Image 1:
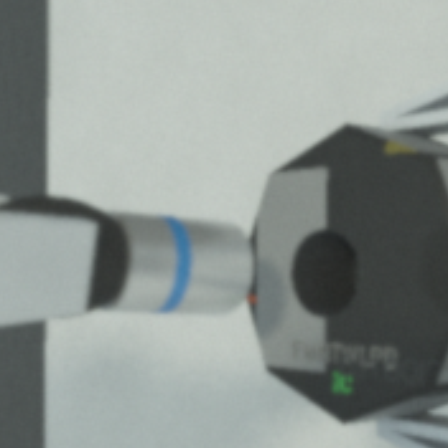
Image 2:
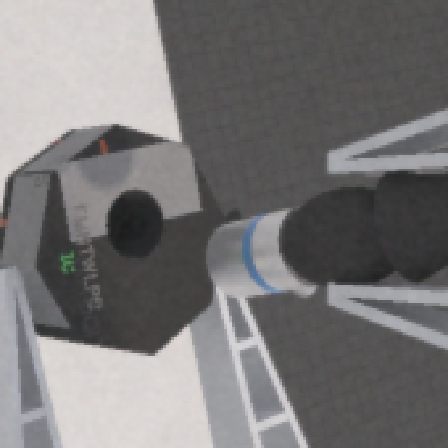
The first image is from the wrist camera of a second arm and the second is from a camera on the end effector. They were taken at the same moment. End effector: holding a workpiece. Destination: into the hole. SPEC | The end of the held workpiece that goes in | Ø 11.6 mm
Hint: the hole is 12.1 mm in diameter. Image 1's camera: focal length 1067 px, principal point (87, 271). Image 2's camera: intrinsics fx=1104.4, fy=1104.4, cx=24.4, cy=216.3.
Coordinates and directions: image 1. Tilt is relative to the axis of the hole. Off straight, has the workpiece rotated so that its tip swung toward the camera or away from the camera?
Toward the camera
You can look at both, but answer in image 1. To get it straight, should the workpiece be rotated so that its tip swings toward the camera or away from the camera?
Away from the camera
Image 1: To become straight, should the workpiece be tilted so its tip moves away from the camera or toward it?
It should be tilted so its tip moves away from the camera.
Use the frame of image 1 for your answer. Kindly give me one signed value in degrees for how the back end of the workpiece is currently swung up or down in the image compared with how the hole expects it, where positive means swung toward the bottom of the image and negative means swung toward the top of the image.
-2.5°
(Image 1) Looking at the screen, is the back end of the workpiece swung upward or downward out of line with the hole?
upward
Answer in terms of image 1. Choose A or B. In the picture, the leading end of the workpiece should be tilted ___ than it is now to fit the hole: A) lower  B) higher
B
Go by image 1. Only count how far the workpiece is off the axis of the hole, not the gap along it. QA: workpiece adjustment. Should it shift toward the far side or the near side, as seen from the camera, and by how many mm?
Far side, 5.8 mm
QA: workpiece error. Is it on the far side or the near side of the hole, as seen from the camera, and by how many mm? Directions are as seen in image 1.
Near side, 5.8 mm
